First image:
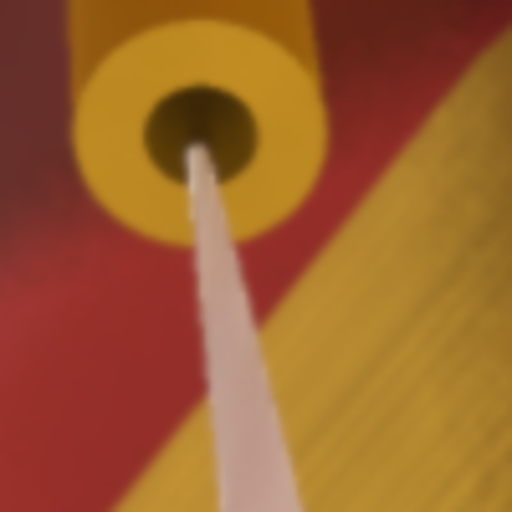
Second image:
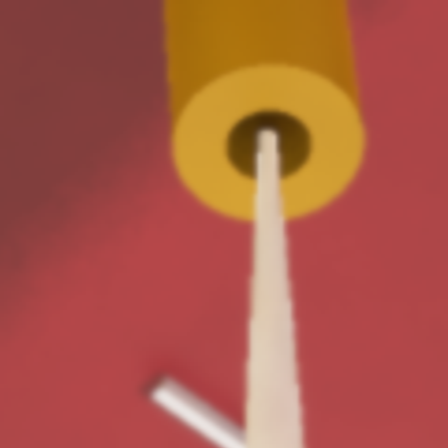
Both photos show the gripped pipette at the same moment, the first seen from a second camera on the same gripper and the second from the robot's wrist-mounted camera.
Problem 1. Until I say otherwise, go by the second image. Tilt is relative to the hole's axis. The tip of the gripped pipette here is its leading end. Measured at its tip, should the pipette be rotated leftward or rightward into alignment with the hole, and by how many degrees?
Leftward, 3°

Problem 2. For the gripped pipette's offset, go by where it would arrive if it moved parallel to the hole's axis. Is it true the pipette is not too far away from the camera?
Yes

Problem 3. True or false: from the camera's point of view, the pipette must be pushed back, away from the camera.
True

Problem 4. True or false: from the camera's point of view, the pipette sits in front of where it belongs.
True
